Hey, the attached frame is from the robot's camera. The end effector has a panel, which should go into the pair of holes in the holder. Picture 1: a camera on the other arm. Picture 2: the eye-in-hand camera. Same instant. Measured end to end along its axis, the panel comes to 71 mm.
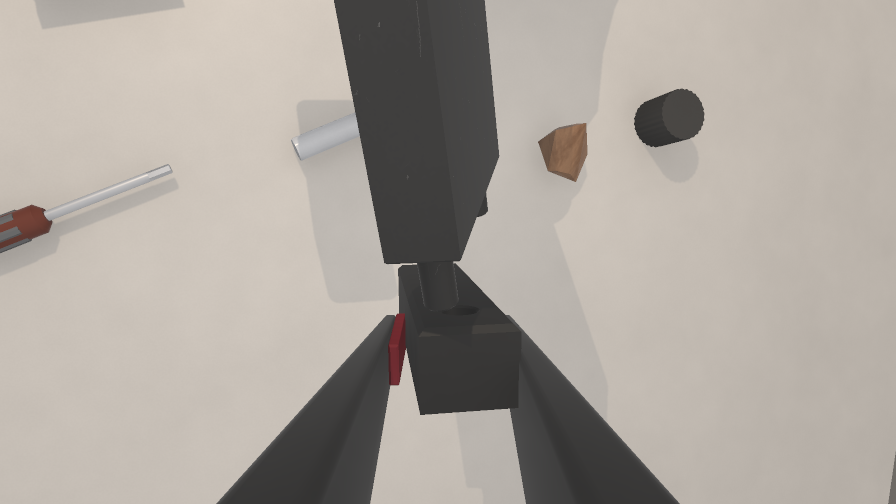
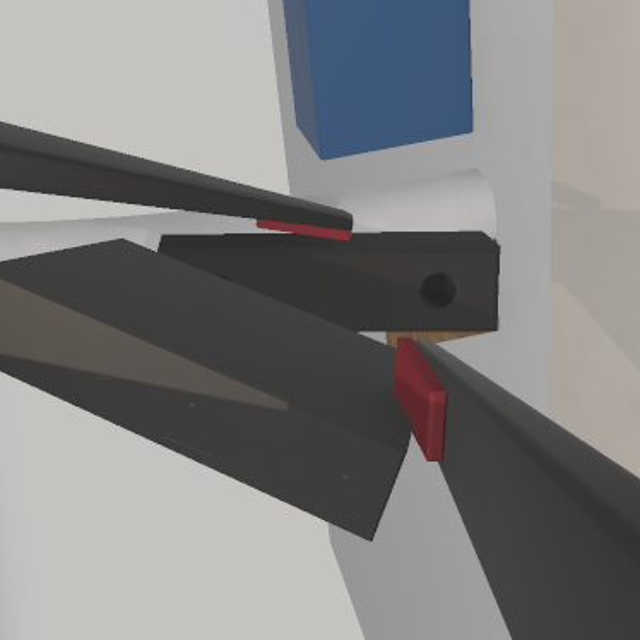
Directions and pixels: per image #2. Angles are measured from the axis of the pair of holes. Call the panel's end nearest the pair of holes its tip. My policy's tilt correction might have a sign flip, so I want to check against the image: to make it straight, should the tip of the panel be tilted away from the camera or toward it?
The tip should be tilted toward the camera.

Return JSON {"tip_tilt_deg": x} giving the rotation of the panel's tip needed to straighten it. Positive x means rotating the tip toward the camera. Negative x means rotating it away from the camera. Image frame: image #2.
{"tip_tilt_deg": 12}

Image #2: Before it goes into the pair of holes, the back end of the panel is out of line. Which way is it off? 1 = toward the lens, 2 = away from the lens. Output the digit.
1

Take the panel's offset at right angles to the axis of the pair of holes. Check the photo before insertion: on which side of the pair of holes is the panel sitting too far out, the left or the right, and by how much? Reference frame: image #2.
The left, 13.1 mm

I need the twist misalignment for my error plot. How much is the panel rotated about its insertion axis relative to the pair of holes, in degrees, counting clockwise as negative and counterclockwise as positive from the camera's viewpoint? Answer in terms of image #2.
-19°

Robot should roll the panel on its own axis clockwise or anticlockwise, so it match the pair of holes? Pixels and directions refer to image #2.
anticlockwise

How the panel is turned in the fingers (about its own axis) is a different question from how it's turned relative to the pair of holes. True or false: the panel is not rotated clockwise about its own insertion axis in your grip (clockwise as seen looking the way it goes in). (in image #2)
False

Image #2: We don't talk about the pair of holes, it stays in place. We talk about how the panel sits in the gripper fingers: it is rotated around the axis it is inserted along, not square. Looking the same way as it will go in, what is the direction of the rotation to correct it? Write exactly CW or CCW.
CCW

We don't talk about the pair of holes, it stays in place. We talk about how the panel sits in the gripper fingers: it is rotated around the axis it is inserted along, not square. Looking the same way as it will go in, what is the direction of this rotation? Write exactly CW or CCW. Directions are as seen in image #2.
CW

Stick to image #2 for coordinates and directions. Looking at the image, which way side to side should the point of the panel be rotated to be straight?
Left

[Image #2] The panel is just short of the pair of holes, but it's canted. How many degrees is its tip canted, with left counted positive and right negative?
-12°
